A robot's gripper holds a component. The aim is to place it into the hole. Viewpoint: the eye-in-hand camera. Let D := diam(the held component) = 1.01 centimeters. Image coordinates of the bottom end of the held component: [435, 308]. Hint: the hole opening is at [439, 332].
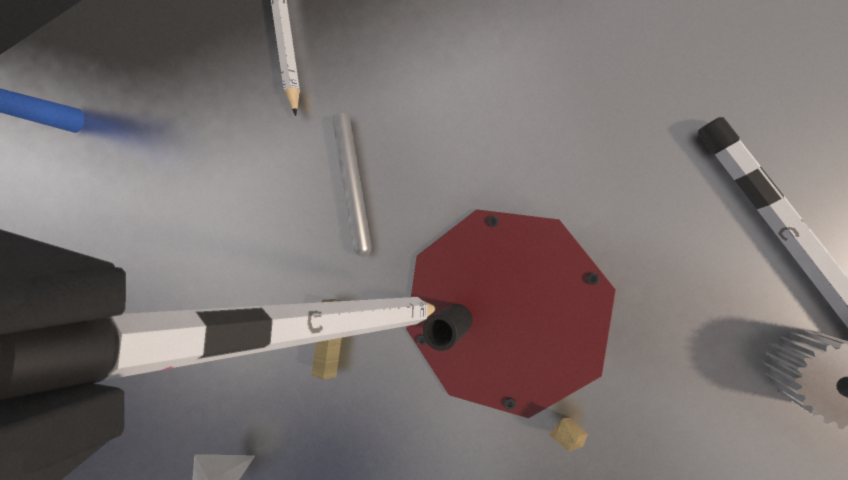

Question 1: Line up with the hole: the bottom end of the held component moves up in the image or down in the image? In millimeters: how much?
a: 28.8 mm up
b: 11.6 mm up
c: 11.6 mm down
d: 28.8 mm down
c

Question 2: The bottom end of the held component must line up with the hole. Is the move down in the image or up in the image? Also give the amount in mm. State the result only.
down, 11.6 mm

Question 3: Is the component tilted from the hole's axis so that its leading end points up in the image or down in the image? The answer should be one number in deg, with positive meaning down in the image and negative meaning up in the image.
+5

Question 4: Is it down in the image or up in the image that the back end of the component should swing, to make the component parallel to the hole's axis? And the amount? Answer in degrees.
down, 5°

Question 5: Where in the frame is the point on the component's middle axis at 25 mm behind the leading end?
[402, 312]

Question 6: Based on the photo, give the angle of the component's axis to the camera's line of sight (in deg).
28°

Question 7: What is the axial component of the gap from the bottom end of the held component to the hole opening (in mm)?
6.9 mm

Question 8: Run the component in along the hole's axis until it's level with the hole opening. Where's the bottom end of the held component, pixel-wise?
[440, 305]

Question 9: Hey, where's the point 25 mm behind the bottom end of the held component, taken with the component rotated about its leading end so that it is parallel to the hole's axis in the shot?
[414, 319]
